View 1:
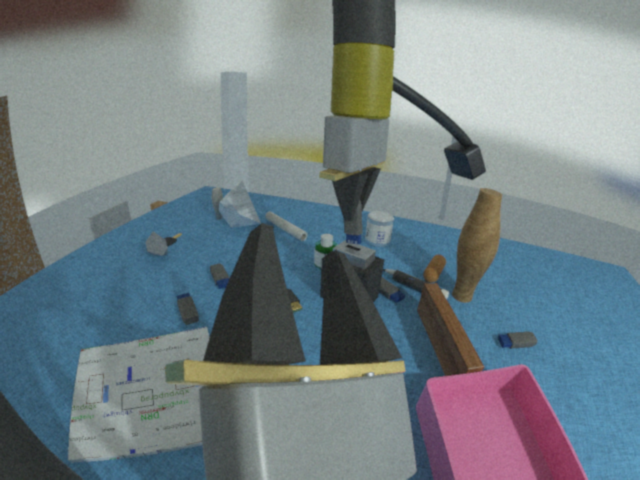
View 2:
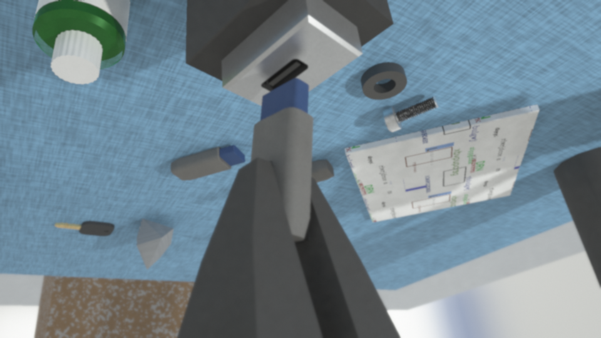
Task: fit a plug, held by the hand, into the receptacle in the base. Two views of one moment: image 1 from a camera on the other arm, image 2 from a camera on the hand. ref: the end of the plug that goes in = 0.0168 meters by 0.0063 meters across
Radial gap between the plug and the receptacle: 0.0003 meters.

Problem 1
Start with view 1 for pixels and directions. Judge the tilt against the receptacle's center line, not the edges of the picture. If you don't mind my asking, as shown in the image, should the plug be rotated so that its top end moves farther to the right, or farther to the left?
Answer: Its top end should move 7.3° farther to the right.
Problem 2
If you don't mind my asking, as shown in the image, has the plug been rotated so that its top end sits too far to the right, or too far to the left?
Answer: Its top end sits 7.3° too far to the left.
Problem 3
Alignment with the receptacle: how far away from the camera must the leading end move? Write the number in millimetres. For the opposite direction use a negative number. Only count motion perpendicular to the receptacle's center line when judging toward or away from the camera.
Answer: 0
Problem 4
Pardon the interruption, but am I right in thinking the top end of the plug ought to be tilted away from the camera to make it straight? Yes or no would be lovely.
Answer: No
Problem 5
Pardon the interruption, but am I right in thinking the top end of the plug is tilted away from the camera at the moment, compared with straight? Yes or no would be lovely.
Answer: Yes
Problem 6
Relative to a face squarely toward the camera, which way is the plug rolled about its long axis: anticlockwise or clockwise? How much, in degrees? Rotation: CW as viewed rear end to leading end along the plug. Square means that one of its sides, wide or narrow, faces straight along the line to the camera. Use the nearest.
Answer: Unclear from this view: probably between 55.0 deg clockwise and 24.0 deg clockwise. A closer look or another angle would help.
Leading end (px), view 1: (353, 242)
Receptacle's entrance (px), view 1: (353, 247)
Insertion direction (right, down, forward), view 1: [-0.04, 0.89, 0.45]
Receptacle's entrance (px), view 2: (284, 76)
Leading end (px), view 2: (285, 90)
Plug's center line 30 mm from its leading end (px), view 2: (279, 177)
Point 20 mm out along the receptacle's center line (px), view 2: (289, 127)
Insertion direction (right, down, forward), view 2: [-0.11, -0.87, 0.47]
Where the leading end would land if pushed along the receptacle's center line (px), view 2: (283, 76)
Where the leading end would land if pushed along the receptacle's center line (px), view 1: (353, 247)
